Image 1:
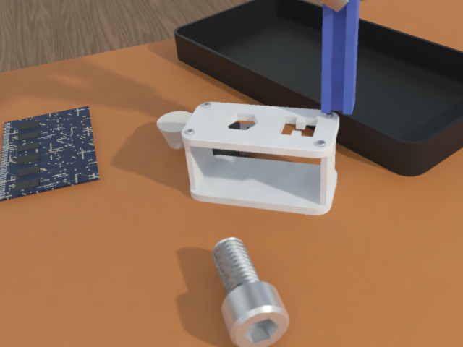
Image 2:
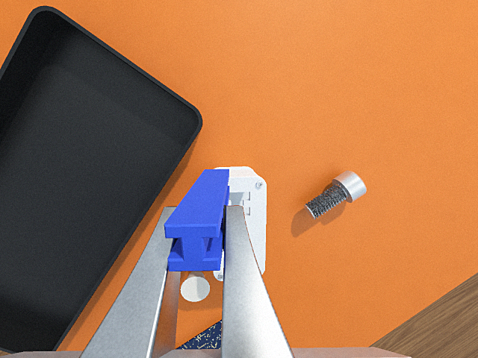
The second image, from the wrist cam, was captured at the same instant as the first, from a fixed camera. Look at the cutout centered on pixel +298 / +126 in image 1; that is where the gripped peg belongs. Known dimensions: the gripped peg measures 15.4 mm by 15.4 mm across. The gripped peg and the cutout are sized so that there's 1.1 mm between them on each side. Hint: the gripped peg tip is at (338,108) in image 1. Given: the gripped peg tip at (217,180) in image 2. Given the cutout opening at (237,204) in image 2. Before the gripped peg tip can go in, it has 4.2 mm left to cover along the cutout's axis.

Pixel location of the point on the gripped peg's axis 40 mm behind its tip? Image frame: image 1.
(340,31)
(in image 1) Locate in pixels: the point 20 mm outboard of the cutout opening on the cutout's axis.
(298,91)
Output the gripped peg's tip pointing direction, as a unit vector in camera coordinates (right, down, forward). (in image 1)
[0.06, 0.88, 0.48]
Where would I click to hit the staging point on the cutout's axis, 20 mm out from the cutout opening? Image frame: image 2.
(242,215)
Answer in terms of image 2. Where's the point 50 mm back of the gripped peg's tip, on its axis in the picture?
(206,210)
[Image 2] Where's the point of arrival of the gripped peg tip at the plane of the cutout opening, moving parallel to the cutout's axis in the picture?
(217,179)
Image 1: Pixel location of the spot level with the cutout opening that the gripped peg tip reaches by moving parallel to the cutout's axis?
(337,115)
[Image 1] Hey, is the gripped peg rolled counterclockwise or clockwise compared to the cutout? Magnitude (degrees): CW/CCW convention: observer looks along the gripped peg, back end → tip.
0°
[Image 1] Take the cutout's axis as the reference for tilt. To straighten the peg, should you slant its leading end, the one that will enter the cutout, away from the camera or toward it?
away
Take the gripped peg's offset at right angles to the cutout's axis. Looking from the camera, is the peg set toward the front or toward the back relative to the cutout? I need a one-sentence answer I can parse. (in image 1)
It is set toward the back.
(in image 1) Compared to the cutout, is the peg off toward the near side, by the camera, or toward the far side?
Toward the far side, 10 mm.
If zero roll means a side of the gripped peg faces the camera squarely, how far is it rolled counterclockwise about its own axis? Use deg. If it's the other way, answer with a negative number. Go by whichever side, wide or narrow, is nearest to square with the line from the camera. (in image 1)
-6
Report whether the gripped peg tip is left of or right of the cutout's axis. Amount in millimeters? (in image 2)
left, 8 mm
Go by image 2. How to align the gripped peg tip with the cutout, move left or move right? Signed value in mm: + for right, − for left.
8
